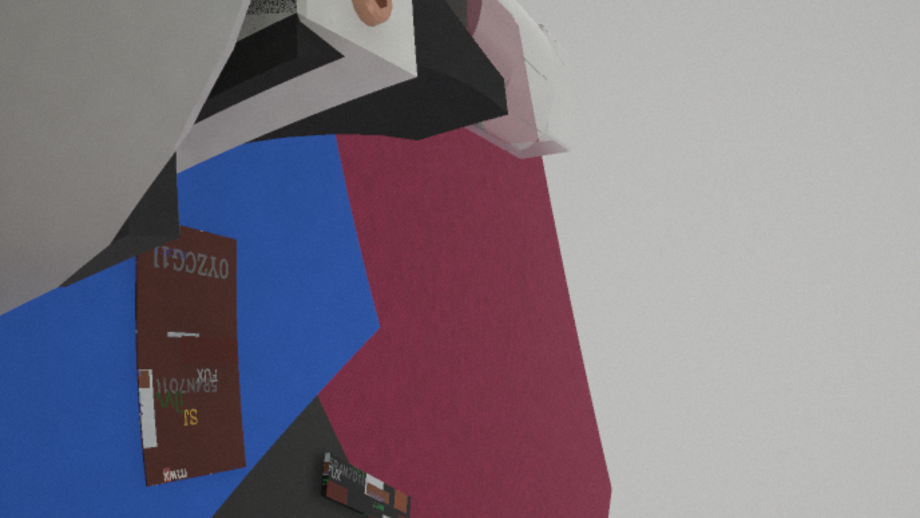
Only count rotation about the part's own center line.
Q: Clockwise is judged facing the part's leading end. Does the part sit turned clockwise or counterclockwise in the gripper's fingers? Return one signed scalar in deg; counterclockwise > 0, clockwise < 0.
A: 4
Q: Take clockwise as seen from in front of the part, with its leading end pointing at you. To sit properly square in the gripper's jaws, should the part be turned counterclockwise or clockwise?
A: clockwise
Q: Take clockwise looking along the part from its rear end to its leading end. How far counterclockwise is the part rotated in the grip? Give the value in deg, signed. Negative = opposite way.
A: -4
